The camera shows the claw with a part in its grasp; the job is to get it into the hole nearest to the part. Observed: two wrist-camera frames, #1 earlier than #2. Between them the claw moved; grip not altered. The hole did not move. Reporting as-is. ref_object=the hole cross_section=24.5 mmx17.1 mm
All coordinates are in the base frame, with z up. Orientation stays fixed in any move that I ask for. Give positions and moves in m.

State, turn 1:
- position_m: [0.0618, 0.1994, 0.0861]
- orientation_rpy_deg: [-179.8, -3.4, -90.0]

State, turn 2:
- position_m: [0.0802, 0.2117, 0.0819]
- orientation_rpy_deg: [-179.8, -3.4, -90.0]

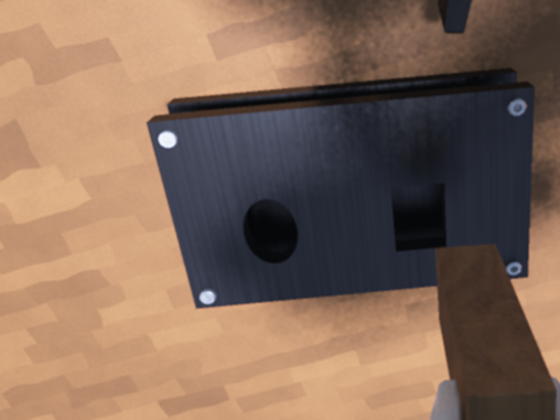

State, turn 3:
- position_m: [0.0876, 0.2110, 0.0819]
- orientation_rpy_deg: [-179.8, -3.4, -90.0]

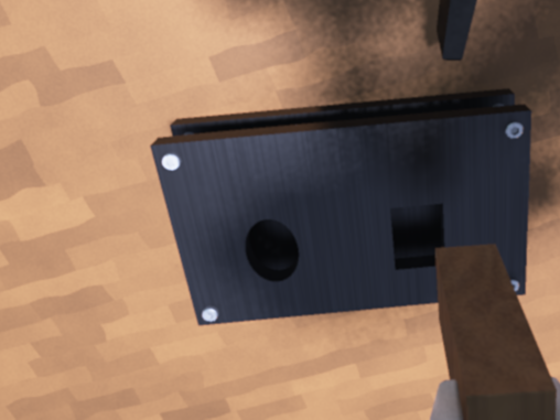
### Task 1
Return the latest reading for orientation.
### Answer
[-179.8, -3.4, -90.0]
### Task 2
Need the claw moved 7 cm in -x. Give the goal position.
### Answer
[0.0176, 0.2110, 0.0819]
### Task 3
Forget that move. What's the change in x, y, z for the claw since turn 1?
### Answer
[0.0258, 0.0116, -0.0042]
